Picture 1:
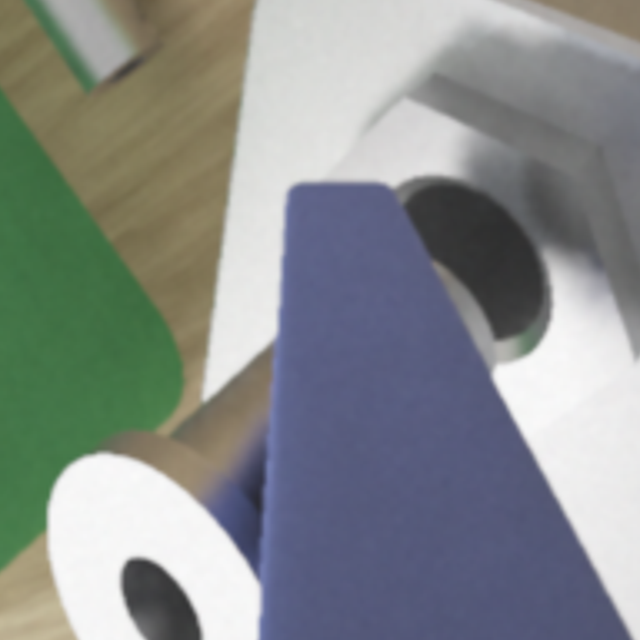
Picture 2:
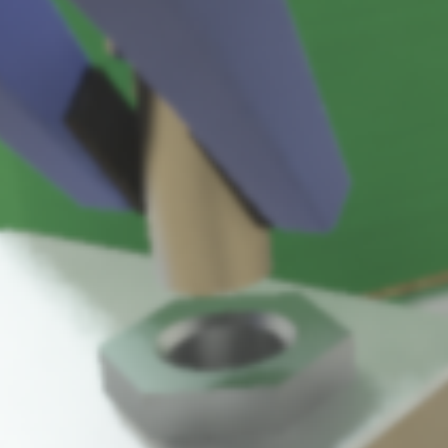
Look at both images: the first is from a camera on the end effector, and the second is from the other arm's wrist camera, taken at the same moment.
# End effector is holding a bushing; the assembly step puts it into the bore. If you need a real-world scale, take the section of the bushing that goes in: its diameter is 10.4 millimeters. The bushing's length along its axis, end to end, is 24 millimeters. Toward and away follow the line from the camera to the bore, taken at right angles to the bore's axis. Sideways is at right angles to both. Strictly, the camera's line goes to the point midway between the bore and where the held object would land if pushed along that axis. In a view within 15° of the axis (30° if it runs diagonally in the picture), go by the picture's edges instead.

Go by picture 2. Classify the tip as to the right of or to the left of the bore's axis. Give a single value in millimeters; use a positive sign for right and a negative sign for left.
0
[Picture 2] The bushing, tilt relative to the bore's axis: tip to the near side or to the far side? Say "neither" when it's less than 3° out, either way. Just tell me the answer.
neither
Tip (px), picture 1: (416, 331)
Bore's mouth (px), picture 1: (458, 269)
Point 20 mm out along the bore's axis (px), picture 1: (288, 454)
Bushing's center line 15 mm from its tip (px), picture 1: (274, 485)
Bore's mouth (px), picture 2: (225, 340)
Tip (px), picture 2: (214, 271)
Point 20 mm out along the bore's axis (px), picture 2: (203, 137)
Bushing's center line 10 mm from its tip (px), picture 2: (203, 169)
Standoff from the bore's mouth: 7 mm
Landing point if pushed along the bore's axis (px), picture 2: (222, 343)
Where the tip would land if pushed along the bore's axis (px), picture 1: (468, 273)
